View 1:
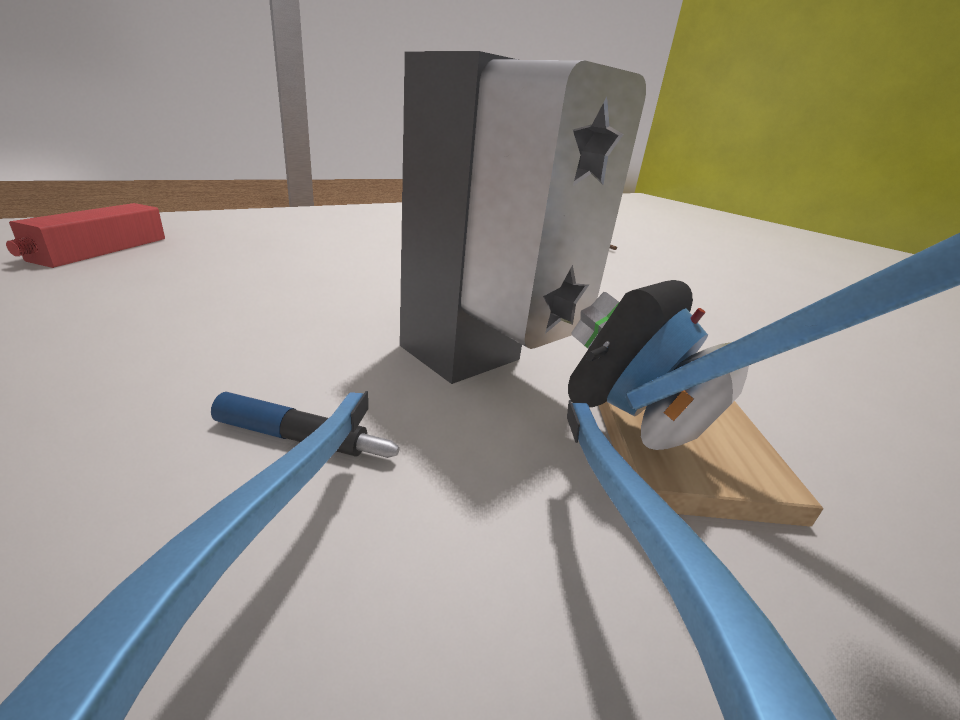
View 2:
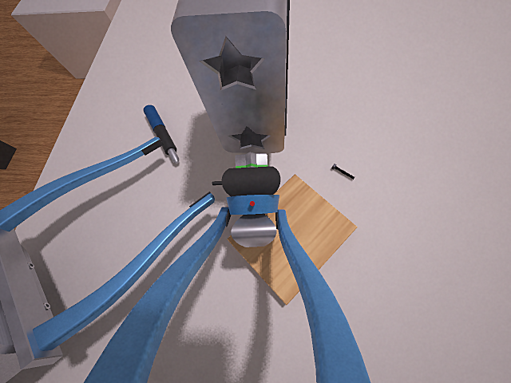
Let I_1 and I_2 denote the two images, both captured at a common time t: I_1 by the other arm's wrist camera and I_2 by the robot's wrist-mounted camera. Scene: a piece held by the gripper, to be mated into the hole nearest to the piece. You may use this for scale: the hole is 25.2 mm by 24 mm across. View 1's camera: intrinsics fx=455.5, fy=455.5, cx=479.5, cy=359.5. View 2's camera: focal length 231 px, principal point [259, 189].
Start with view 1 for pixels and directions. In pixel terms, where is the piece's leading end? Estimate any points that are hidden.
[589, 313]
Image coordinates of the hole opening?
[565, 301]
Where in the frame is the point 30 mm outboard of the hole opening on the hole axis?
[631, 330]
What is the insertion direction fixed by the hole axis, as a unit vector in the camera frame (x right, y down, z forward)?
[-0.65, -0.42, 0.63]
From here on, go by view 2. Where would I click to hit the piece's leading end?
[251, 155]
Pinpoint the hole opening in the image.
[249, 139]
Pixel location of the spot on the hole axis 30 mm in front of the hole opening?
[246, 181]
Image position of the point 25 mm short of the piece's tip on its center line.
[253, 194]
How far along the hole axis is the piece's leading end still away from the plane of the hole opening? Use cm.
1.11 cm
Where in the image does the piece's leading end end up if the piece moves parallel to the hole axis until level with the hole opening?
[252, 140]
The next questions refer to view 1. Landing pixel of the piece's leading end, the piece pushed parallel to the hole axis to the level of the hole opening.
[566, 303]
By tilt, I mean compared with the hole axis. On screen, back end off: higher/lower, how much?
Lower, 14°
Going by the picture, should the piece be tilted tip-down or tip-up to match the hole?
tip-down
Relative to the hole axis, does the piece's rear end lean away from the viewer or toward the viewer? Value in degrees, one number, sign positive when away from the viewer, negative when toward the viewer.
11
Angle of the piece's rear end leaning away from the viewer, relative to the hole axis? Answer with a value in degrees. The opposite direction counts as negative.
11
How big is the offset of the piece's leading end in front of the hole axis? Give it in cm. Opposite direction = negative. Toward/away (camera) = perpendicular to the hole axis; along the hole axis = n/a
-0.18
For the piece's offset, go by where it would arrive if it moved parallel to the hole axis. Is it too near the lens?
No
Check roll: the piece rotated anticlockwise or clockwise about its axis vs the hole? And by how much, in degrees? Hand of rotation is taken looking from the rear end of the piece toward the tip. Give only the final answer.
clockwise, 5 deg
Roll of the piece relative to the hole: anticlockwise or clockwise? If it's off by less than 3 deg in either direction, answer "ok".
clockwise
